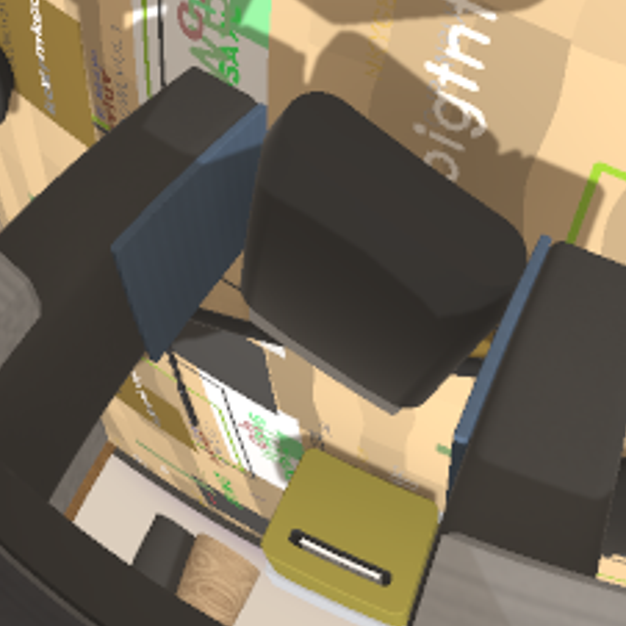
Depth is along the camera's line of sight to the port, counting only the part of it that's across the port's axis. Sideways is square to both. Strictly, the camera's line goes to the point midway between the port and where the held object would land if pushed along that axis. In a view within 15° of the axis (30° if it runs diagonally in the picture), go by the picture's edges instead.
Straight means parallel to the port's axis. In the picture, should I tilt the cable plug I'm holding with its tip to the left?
No
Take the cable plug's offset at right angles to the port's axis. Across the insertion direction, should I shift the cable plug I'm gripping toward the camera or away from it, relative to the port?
I should shift it toward the camera.
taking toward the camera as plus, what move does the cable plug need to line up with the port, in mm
+2.0 mm
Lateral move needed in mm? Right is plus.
-6.4 mm
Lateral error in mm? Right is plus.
6.4 mm
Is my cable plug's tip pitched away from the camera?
Yes.
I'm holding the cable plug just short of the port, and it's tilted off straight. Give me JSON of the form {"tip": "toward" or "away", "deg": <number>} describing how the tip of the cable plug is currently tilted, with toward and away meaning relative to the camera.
{"tip": "away", "deg": 15}
